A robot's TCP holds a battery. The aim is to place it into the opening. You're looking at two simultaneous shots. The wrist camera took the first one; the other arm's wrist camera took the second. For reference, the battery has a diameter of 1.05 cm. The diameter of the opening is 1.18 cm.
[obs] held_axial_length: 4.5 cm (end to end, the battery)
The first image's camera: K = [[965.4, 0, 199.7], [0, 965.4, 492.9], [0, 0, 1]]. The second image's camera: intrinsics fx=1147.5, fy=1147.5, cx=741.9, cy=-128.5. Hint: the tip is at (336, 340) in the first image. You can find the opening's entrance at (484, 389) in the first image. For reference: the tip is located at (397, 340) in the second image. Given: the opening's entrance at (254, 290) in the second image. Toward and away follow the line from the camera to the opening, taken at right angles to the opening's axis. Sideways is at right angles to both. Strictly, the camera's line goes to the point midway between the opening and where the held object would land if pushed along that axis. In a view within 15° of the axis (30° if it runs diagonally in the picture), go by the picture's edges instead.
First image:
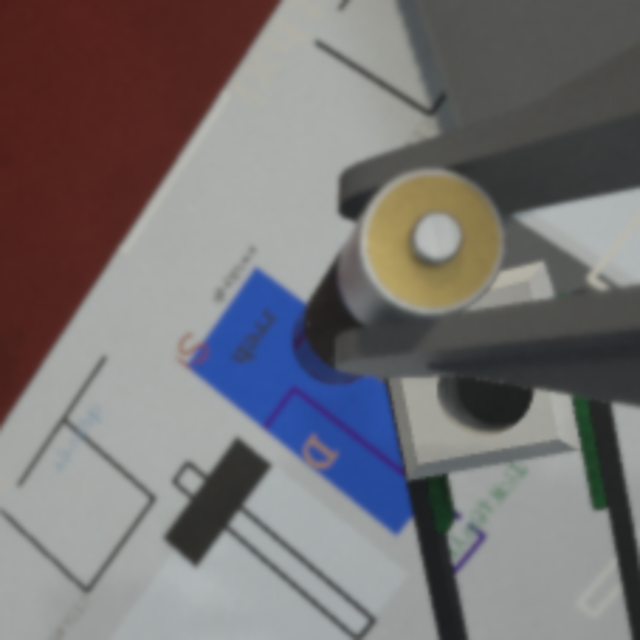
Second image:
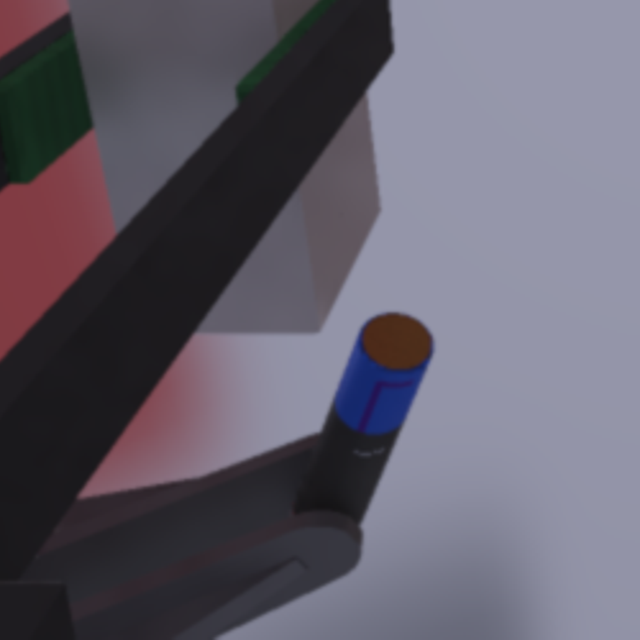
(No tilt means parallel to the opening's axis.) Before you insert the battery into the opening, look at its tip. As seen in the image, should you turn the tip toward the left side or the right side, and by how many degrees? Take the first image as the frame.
The right side, 21.8 degrees
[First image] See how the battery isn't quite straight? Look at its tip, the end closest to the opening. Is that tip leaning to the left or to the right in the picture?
Left
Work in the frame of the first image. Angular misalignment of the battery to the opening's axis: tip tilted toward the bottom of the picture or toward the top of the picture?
down
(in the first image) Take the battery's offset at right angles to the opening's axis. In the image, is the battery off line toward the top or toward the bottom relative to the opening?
Toward the top
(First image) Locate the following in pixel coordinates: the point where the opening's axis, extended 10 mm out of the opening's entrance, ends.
(477, 391)
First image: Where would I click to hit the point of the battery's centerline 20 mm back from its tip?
(368, 307)
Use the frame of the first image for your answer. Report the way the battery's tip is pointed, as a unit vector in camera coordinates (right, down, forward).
[-0.02, 0.00, 1.00]
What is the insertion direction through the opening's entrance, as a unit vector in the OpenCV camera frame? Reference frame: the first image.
[0.36, -0.13, 0.92]
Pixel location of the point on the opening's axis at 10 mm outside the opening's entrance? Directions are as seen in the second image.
(264, 355)
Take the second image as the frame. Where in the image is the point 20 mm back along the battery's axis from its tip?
(357, 439)
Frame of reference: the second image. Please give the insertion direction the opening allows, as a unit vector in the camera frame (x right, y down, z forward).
[0.00, -0.95, -0.32]
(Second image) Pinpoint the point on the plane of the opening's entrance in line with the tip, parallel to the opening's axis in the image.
(386, 245)
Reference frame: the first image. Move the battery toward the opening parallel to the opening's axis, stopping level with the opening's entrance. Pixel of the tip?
(363, 343)
